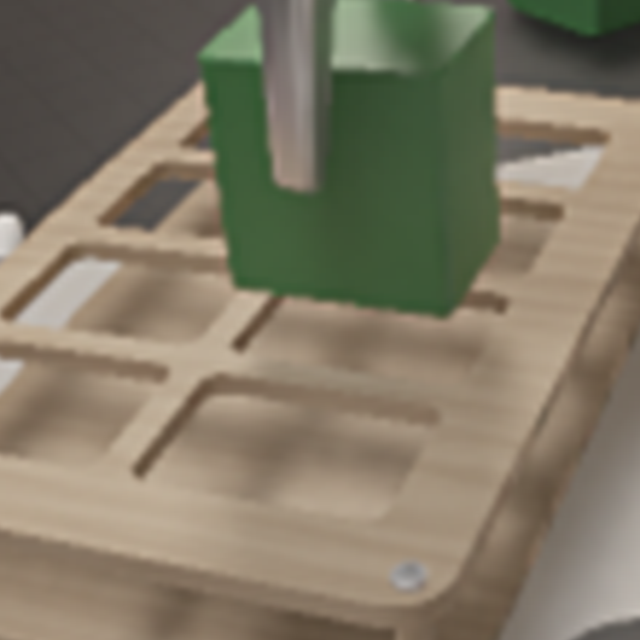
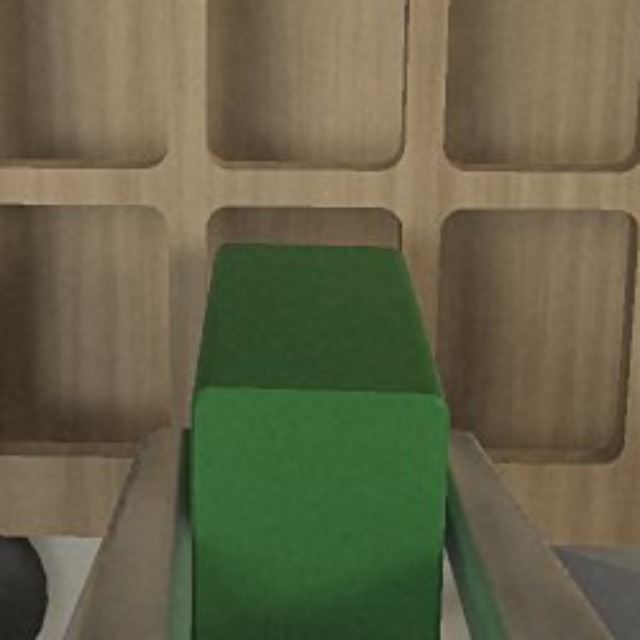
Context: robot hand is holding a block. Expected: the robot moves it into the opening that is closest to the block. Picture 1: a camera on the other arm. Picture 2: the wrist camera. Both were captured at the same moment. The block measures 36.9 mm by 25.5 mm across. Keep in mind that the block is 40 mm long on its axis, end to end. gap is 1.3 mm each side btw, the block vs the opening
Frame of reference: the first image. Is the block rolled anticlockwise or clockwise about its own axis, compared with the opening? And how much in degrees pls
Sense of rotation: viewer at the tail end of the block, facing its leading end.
0°
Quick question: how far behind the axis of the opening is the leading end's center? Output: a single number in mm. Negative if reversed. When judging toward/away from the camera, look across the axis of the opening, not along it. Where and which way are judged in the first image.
0.1
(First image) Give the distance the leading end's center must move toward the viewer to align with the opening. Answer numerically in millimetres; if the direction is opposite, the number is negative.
0.1
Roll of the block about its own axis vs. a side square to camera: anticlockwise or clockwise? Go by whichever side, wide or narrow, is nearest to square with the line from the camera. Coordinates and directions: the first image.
clockwise
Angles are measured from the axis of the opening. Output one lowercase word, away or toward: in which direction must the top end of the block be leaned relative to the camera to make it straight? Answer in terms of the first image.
away
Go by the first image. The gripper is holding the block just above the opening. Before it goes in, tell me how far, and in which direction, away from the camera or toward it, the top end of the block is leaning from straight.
2 degrees, toward the camera
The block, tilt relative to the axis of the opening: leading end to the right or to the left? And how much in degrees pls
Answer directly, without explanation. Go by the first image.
1° right
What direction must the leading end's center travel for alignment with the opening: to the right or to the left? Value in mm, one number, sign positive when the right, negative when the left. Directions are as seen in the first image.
0.0
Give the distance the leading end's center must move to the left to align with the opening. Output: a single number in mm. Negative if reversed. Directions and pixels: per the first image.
0.0
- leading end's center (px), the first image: x=366, y=262
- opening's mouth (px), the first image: x=371, y=322
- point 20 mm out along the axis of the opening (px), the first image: x=363, y=212
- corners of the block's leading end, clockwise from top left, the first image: x=294, y=212, x=500, y=238, x=449, y=320, x=230, y=289
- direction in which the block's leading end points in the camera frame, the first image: [0.00, 0.72, 0.69]
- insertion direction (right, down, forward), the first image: [-0.01, 0.75, 0.66]
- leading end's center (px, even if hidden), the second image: x=307, y=372
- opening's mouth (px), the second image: x=302, y=336
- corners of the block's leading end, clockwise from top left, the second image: x=217, y=244, x=401, y=249, x=394, y=495, x=216, y=489
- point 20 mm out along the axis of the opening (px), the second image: x=310, y=406
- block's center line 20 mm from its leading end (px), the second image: x=311, y=453
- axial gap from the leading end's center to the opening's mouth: 11.0 mm
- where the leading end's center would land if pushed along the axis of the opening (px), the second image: x=302, y=336
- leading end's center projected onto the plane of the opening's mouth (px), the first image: x=371, y=322
